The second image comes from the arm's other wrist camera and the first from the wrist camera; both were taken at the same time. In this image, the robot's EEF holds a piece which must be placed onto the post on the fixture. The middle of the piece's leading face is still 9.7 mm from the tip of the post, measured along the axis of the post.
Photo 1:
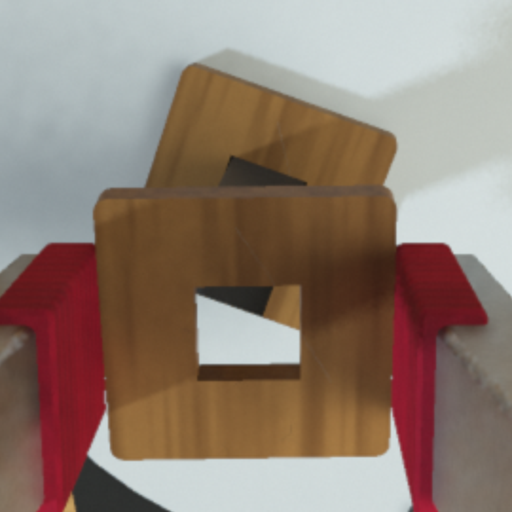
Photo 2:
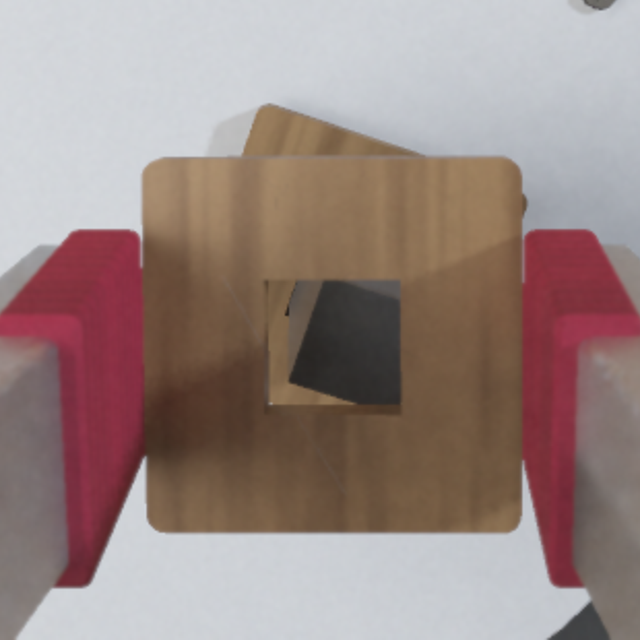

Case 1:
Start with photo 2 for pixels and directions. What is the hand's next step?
Tilt the piece's rear end 5° right and 5° away from the camera, pivoting on its leading end. Turn it 19° clockwise, as seen from its rear end. Move the piece 2.4 mm right and 4.0 mm away from the camera. Then slide it straight on.
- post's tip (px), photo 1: (234, 263)
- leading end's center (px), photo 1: (248, 318)
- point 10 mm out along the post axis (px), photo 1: (224, 290)
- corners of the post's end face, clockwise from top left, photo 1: (206, 207), (291, 238), (262, 317), (178, 287)
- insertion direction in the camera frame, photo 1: [0.07, -0.25, 0.96]
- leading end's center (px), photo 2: (335, 338)
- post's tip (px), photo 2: (360, 346)
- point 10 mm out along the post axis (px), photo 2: (365, 376)
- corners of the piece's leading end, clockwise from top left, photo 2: (149, 156), (519, 155), (518, 519), (154, 518)
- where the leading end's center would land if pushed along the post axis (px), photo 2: (332, 312)
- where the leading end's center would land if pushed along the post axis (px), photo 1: (256, 290)
